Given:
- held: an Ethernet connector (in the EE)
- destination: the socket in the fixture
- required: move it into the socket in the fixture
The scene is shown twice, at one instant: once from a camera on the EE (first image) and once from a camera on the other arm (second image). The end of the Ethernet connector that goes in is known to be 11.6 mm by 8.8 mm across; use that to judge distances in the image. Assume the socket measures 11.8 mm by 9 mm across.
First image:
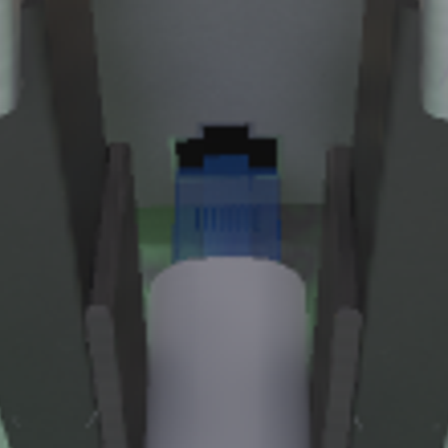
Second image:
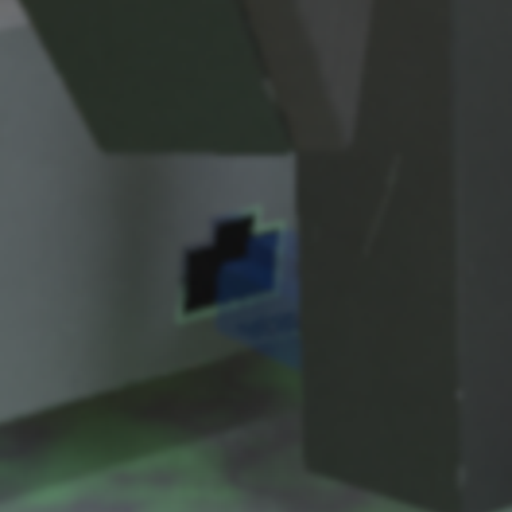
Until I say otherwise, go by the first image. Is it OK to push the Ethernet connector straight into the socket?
Yes. It's lined up and straight, so push it straight in.
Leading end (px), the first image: [227, 185]
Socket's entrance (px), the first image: [226, 157]
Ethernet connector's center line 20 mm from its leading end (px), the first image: [227, 327]
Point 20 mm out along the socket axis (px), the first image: [227, 293]
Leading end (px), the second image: [262, 285]
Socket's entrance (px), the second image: [231, 271]
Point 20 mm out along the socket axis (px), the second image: [374, 339]
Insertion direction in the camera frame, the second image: [-0.80, -0.31, 0.51]
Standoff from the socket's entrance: 4 mm
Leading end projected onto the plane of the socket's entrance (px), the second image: [231, 271]
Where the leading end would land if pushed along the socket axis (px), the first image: [227, 157]

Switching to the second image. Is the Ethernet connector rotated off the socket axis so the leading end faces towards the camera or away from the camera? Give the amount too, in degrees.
0.0°
